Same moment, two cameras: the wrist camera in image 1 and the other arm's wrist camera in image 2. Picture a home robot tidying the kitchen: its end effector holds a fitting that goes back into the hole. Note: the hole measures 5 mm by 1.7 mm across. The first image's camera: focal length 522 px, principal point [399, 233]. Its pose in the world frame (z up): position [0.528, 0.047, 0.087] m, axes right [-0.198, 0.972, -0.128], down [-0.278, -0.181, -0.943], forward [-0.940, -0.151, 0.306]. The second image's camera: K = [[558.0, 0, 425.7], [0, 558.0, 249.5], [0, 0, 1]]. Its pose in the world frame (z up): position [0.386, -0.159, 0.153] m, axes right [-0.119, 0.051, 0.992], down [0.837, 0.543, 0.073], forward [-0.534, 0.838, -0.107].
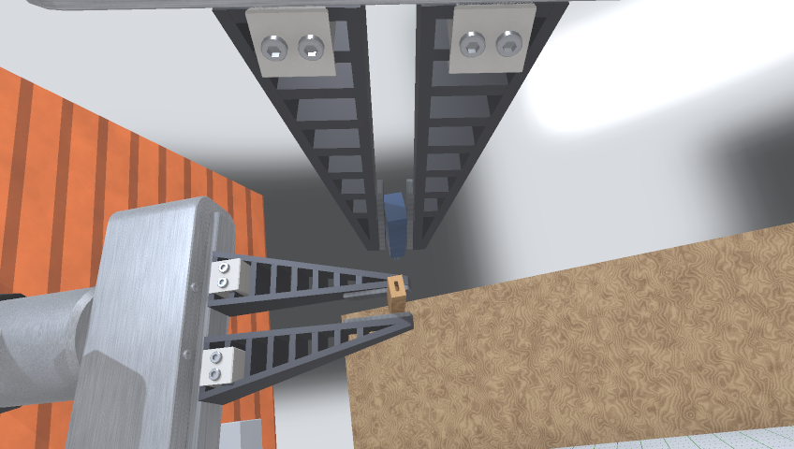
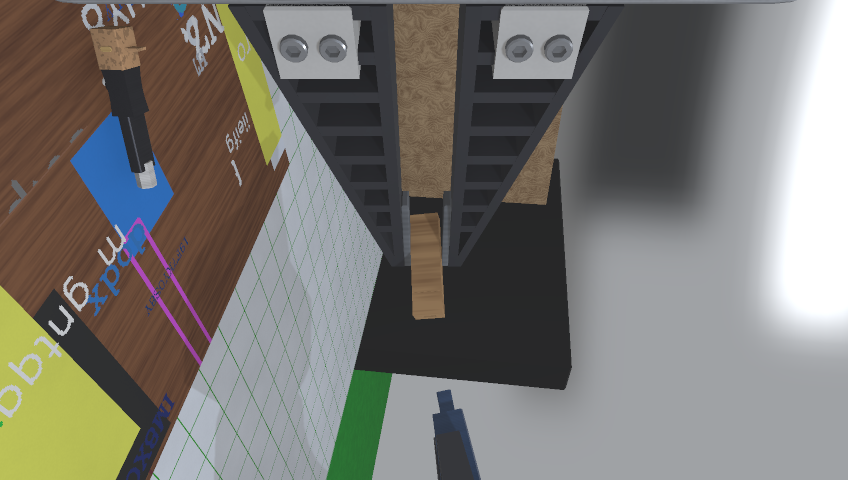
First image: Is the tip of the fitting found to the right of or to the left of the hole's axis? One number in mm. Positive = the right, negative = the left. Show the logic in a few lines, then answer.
Tip at [395, 256], hole at [396, 286]
Gap along the axis ≈ 24.1 mm
Pushed straight in, it lands at [394, 278]
Its miss has a component of 2.1 px to the left
Scale that way ≈ 2.27 px/mm
Offset = 2.1 / 2.27 = 0.9 mm
So: -0.9

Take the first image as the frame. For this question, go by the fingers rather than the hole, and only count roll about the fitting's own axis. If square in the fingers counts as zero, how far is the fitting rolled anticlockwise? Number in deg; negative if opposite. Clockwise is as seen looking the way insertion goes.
10

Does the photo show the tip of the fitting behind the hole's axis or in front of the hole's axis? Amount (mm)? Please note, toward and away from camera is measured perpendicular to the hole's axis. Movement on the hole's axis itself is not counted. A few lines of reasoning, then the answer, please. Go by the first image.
The first image: tip at [395, 256], hole at [396, 286]
The second image: tip at [443, 390], hole at [429, 316]
Let g be the gap along the axis, d the offset away from the first image's camera, and s the offset to the right in the first image
s ≈ -0.9 mm
In the first image it looks 11.8 mm out along the axis: 0.35 g + 0.94 d + 0.01 s = 11.8
In the second image it looks 23.4 mm out along the axis: 0.98 g + 0.02 d + 0.22 s = 23.4
Solving: g = 24.0 mm, d = 3.6 mm
So: Behind, 3.6 mm

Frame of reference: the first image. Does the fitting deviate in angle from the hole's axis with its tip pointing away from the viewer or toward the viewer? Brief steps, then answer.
If it were straight, the fitting would be seen about 24° from end-on
It's seen about 32° from end-on
Its back end leans 32 - 24 = 8° away from the viewer, so its tip points toward the viewer
So: Toward
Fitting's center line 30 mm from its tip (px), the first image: [394, 211]
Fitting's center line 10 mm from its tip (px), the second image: [449, 423]
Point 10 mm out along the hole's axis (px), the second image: [430, 346]
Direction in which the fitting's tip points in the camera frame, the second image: [-0.19, -0.92, 0.34]
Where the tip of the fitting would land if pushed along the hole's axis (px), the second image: [439, 315]
